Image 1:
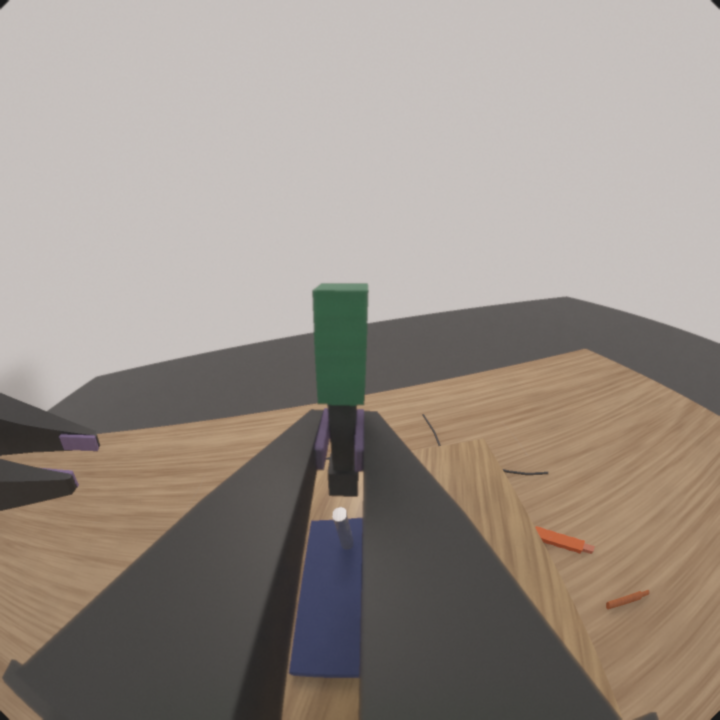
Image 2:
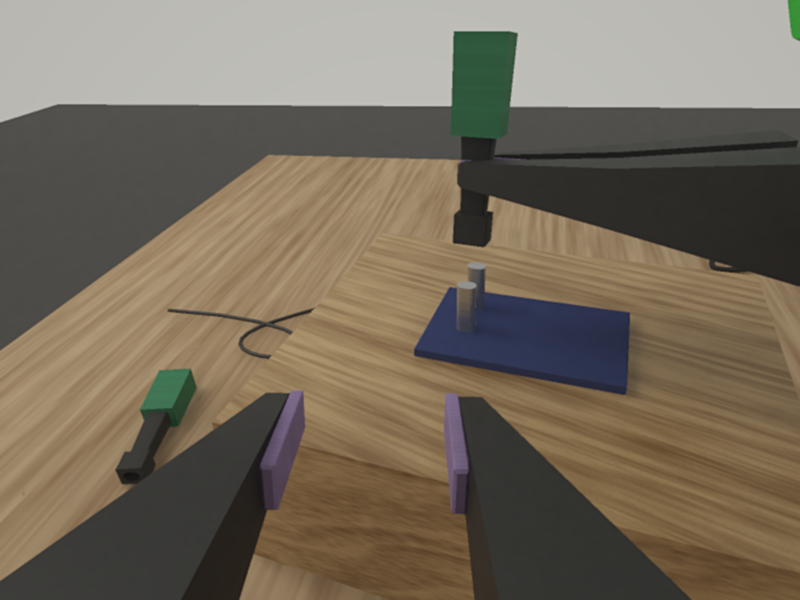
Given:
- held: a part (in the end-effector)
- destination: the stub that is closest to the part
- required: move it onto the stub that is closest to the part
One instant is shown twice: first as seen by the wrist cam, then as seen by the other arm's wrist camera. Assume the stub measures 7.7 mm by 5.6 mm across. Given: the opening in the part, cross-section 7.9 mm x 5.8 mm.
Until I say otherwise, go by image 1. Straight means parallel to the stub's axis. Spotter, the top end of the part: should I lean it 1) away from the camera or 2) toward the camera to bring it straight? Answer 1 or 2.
1
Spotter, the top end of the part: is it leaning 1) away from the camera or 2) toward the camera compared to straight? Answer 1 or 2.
2
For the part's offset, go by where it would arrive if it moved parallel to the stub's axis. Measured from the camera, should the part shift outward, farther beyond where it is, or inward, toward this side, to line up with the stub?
Outward
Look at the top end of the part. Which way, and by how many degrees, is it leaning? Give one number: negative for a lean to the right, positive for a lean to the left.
-8°
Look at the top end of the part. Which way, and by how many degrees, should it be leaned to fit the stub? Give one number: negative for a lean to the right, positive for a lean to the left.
+8°
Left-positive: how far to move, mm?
4.6 mm
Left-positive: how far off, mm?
-4.6 mm
